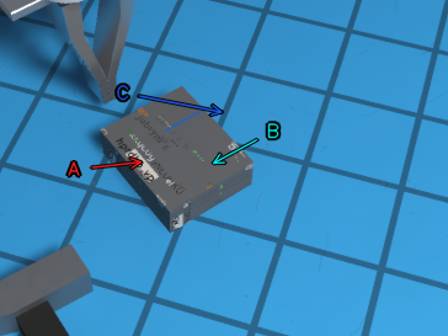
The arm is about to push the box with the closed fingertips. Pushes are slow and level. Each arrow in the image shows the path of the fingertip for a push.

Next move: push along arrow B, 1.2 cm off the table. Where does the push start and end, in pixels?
From [257, 139] to [213, 163]

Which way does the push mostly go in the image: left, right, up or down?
left

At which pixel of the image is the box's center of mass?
[176, 157]

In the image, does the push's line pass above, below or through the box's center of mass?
Below it

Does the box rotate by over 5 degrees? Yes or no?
Yes
